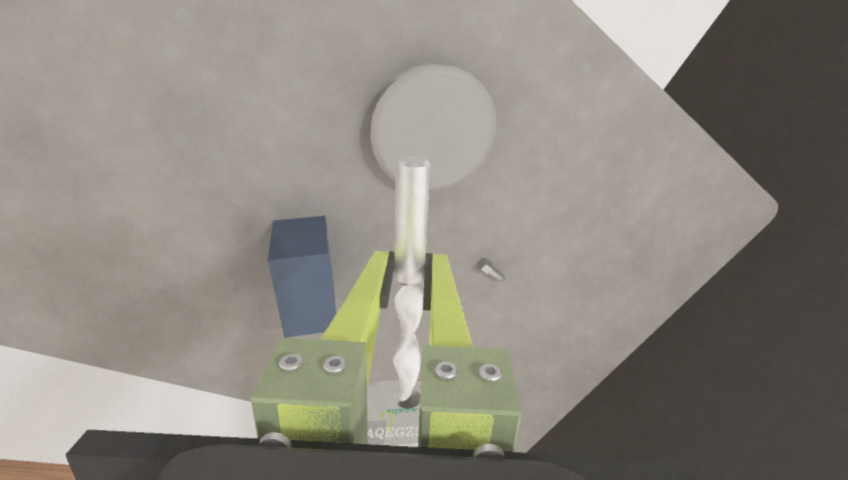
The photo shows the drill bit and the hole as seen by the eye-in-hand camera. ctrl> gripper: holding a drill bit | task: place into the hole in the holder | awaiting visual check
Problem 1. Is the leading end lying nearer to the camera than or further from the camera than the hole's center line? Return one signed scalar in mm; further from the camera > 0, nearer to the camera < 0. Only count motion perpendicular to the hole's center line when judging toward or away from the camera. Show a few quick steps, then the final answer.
Leading end at (405, 391), hole at (408, 398)
Gap along the axis ≈ 11.0 mm
Pushed straight in, it lands at (408, 412)
Its miss has a component of 12.9 px nearer to the camera
Scale that way ≈ 1.83 px/mm
Offset = 12.9 / 1.83 = 7.0 mm
Answer: -7.0
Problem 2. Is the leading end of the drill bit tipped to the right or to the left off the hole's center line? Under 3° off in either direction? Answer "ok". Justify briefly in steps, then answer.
Leading end at (405, 391)
50 mm back along its center line: (409, 281)
If it were straight, that would be at (391, 281)
The difference has a component of 17.6 px to the right
At about 2.9 px/mm, that's 17.6 / 2.9 = 6.1 mm
Its back end leans asin(6.1 / 50) = 7° that way, so its leading end points to the left
Answer: Left
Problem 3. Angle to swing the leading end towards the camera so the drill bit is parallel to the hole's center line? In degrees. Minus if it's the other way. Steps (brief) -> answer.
Leading end at (405, 391)
50 mm back along its center line: (409, 281)
If it were straight, that would be at (391, 281)
The difference has a component of 1.6 px nearer to the camera
At about 1.44 px/mm, that's 1.6 / 1.44 = 1.1 mm
Its back end leans asin(1.1 / 50) = 1° that way, so its leading end points further from the camera
Answer: +1
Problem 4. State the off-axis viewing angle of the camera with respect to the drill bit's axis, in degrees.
46
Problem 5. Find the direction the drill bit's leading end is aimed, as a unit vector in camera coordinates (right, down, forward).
[-0.04, 0.90, 0.42]
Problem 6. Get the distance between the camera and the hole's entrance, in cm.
19.6 cm
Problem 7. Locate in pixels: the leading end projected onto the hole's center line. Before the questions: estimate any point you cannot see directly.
(406, 378)
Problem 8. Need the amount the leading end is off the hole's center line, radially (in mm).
7.1
